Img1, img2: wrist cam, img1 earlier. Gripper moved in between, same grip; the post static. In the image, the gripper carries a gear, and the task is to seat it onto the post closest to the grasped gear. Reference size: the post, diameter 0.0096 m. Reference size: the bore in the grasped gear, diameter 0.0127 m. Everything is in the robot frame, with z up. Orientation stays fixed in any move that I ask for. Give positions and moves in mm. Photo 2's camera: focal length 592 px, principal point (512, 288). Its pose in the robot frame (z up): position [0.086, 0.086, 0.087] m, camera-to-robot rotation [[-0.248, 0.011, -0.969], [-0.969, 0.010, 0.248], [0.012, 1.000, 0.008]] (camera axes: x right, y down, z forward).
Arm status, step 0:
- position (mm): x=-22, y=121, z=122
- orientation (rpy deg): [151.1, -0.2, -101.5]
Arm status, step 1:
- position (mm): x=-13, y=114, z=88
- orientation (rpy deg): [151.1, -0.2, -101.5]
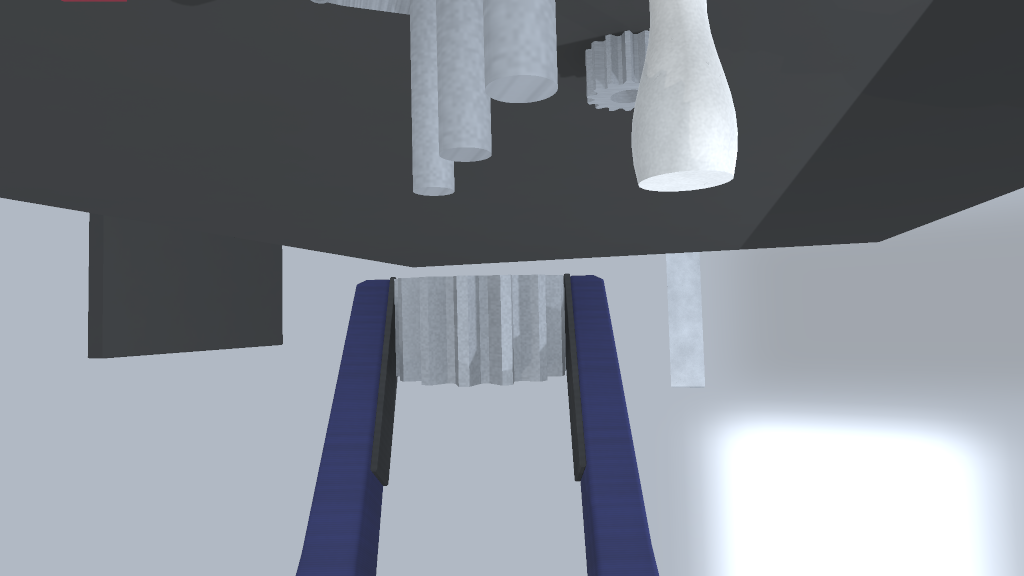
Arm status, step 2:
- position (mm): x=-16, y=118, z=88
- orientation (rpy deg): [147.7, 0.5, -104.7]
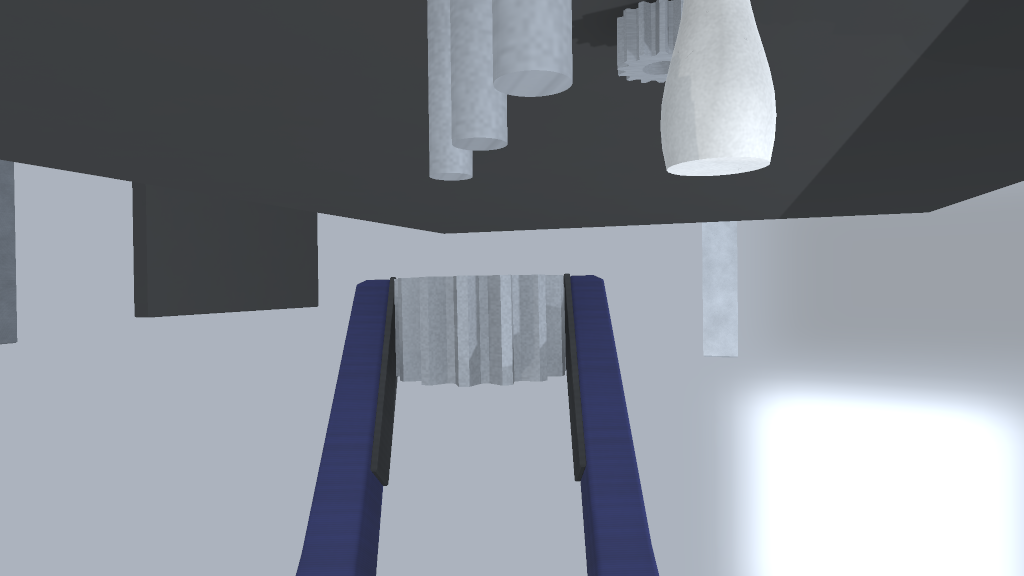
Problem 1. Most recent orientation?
[147.7, 0.5, -104.7]

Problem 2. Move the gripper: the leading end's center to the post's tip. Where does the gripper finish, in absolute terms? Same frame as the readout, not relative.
x=-15, y=118, z=65

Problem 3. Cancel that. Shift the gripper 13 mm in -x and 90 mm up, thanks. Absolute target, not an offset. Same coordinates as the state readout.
x=-29, y=118, z=178
